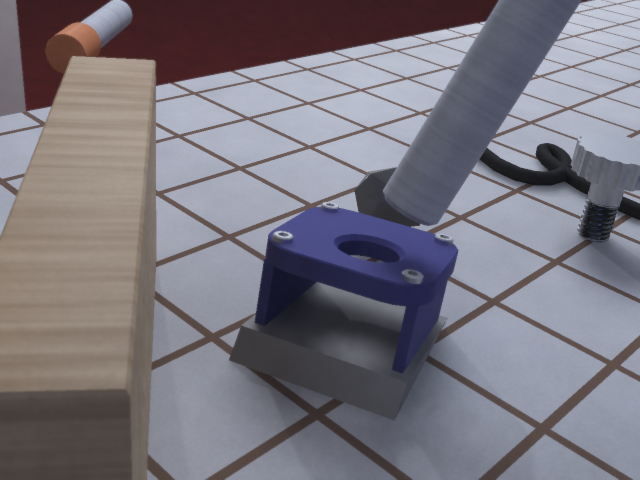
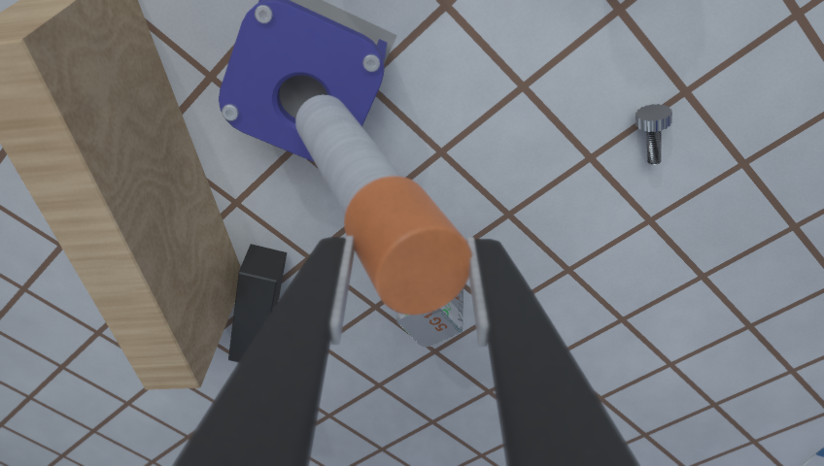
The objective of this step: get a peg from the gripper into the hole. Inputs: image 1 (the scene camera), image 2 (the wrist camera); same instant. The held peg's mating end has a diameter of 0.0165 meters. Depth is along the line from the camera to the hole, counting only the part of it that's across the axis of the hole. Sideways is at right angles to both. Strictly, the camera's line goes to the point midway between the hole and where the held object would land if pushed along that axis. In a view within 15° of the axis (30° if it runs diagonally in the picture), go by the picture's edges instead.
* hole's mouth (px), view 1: [369, 247]
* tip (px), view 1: [407, 210]
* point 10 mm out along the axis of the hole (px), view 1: [376, 212]
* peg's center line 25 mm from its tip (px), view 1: [460, 127]
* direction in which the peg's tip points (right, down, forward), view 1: [-0.49, 0.82, 0.30]
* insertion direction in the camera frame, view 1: [-0.16, 0.92, 0.35]
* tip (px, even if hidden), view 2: [321, 119]
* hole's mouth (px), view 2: [302, 102]
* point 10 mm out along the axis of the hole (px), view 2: [297, 112]
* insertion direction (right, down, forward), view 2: [0.00, -0.49, 0.87]
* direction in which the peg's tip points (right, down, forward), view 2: [-0.34, -0.47, 0.82]
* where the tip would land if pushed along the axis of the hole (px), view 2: [326, 106]
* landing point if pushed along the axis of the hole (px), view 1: [398, 253]
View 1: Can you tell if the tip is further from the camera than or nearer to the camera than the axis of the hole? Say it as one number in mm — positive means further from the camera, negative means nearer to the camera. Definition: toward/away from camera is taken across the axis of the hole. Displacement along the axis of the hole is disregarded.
-0.1
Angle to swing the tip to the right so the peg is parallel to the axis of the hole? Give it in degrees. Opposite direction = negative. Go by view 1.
20
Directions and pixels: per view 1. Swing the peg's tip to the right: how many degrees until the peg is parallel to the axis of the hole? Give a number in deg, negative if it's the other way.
20
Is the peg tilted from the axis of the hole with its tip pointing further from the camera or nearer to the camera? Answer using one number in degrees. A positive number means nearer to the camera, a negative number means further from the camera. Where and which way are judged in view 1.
4
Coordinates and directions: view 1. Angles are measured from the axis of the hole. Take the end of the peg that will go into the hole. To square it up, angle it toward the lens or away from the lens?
Away from the lens
